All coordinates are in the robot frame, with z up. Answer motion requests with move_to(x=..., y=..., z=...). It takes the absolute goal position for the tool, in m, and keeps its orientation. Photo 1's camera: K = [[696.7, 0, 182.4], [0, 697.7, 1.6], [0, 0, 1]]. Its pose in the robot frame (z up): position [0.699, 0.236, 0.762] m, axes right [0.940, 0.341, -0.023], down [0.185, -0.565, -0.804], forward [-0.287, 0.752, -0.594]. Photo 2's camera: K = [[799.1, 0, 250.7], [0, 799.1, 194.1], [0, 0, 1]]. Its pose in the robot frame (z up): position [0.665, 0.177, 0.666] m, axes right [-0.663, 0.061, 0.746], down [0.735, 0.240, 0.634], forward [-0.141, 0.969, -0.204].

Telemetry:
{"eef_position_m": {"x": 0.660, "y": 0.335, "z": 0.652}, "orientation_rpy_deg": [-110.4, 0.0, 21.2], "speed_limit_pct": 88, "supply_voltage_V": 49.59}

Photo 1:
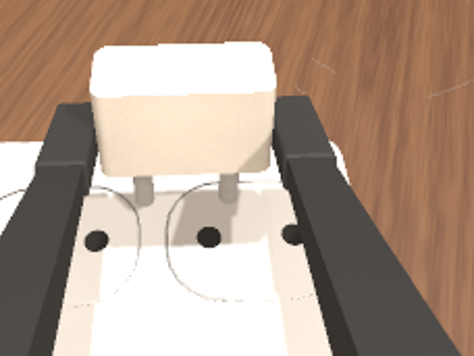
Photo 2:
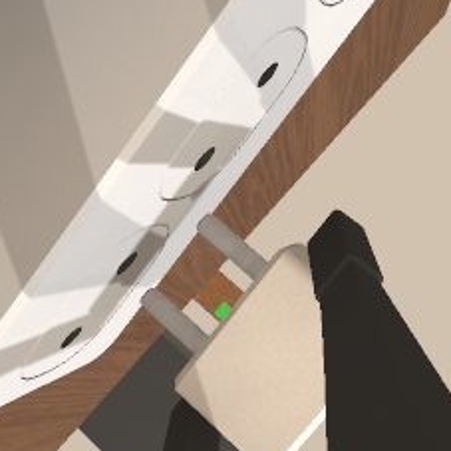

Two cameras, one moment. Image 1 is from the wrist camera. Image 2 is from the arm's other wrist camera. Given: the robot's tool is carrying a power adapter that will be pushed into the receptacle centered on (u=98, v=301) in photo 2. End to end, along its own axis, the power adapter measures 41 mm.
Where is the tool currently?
{"x": 0.660, "y": 0.335, "z": 0.652}

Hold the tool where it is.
move_to(x=0.660, y=0.335, z=0.652)
